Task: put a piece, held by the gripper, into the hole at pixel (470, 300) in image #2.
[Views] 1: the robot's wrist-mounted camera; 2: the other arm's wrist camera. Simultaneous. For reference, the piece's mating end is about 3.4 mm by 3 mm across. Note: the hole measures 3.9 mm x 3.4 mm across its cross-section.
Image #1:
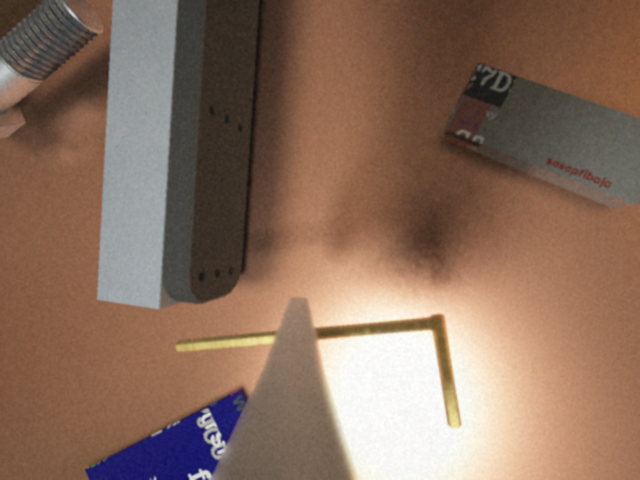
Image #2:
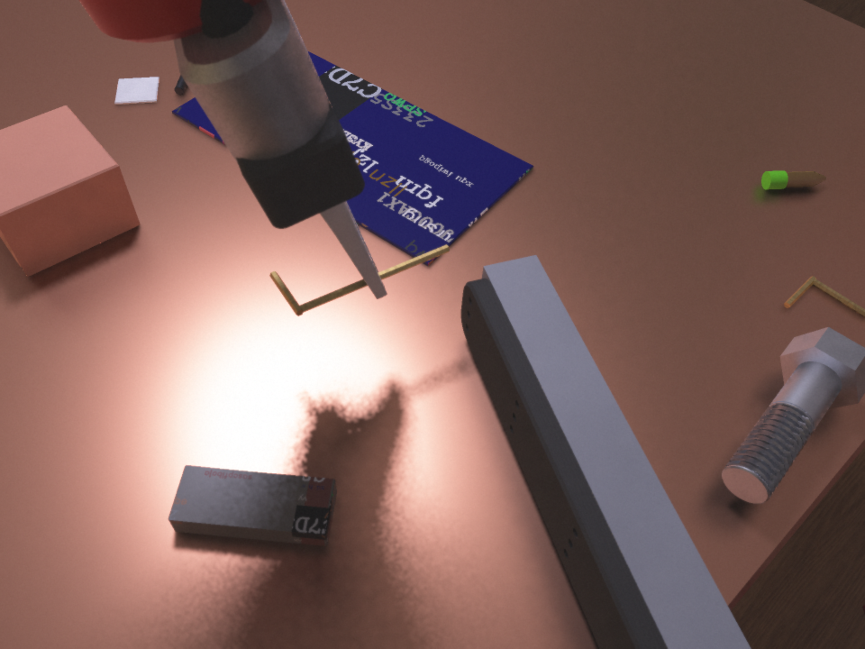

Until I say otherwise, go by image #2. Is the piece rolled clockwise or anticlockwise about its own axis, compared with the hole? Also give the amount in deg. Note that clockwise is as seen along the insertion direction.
Can't tell exactly from this view: somewhere between 3° clockwise and 30° anticlockwise. A closer look or another angle would help.
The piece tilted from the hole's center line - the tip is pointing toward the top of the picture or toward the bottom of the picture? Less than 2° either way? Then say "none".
Up
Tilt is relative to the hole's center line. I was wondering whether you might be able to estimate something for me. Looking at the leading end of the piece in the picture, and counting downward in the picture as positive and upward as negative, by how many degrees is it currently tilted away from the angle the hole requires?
-10°
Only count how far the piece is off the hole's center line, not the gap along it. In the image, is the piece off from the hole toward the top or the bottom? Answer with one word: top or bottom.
top
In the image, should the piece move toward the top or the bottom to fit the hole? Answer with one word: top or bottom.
bottom
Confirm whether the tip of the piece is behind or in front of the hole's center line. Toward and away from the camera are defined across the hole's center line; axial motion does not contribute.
In front
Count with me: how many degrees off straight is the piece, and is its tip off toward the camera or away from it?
9 degrees, away from the camera.
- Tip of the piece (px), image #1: [179, 345]
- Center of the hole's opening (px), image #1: [202, 276]
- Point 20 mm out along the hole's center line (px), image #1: [257, 282]
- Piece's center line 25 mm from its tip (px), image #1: [259, 338]
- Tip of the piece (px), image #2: [447, 248]
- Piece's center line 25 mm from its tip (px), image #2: [396, 269]
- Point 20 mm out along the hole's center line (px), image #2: [426, 310]
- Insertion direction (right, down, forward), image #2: [0.95, -0.22, 0.22]
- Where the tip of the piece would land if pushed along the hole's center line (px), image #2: [460, 245]
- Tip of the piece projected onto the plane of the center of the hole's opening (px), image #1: [162, 342]
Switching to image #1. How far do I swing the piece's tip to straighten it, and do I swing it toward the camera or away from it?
4°, toward the camera
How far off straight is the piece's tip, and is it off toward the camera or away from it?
4°, away from the camera
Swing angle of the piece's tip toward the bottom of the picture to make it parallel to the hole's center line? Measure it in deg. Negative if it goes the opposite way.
-13
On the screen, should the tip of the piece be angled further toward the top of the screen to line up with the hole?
Yes
